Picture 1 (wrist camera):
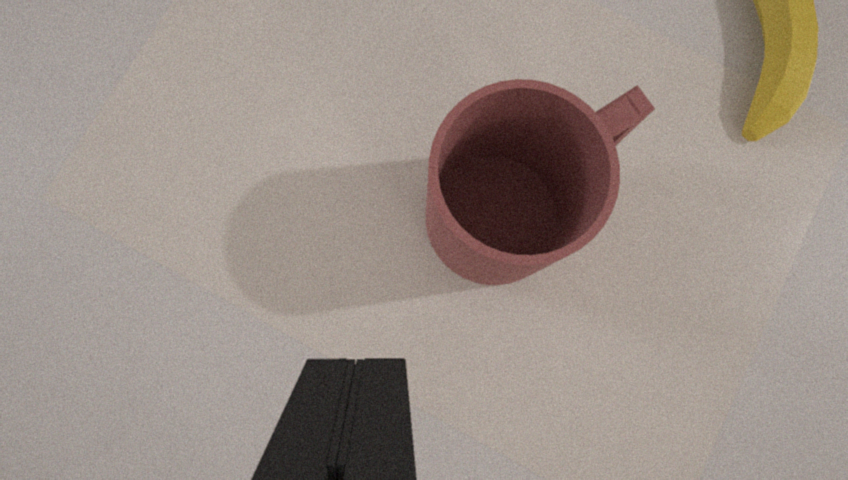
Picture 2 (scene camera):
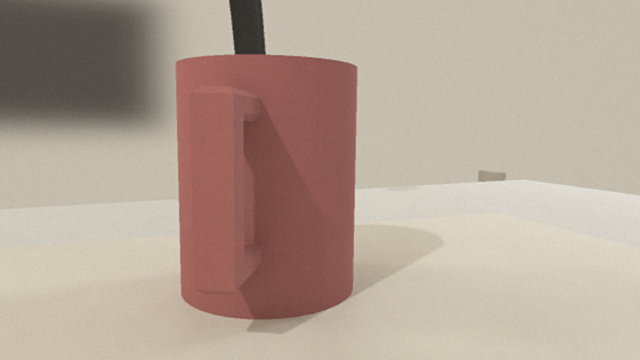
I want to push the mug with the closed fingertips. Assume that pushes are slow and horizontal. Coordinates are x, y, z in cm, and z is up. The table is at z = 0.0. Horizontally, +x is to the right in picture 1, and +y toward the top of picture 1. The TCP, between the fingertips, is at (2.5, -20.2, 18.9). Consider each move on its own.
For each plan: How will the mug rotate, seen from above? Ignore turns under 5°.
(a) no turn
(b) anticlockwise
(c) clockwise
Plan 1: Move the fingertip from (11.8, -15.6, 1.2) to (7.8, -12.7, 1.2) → a
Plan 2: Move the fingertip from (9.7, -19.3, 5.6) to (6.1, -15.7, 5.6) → c
